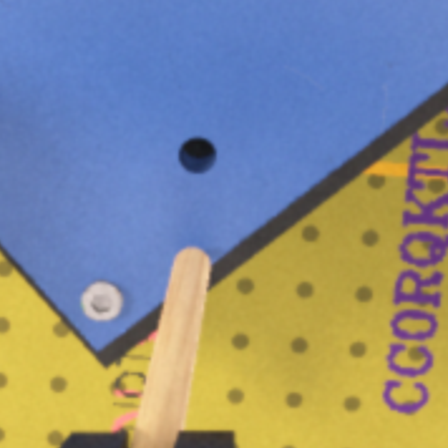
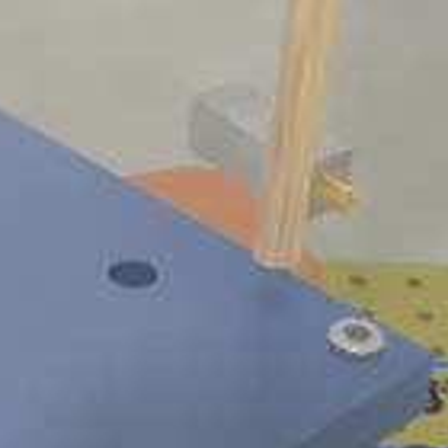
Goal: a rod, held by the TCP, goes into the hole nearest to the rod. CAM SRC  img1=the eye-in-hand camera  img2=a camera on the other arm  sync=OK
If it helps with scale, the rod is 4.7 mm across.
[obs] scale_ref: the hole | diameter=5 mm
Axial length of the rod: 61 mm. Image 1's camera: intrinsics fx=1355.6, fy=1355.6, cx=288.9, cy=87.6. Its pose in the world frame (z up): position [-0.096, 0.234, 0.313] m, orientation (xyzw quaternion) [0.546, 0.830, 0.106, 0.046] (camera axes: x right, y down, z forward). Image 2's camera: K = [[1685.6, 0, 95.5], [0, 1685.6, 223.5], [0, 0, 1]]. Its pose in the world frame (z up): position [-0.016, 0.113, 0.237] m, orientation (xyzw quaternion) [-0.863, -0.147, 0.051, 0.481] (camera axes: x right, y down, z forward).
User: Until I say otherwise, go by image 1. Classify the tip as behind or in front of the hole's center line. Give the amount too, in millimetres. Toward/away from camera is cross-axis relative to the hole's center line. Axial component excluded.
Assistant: behind, 14.1 mm

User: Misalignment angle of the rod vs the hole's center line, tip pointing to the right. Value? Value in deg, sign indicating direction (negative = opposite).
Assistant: 2

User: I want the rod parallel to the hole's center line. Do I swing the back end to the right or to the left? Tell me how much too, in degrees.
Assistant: right, 2°
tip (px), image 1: (192, 264)
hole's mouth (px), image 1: (197, 155)
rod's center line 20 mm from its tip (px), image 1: (180, 325)
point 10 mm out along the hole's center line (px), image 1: (195, 177)
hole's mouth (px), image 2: (133, 273)
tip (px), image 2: (275, 254)
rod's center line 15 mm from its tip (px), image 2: (294, 125)
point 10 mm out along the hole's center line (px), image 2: (139, 188)
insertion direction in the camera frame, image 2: [-0.05, 0.84, 0.53]
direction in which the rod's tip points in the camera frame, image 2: [-0.06, 0.82, 0.56]
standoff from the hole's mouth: 2.6 mm
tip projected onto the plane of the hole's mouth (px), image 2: (273, 276)
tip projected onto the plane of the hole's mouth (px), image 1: (192, 257)

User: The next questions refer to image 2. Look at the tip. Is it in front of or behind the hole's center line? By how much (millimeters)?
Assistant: behind, 2.2 mm

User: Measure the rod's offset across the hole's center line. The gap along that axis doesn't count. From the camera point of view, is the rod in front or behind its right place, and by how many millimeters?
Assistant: Behind, 2.2 mm

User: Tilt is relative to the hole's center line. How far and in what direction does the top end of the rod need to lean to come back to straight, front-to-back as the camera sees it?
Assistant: 2° away from the camera
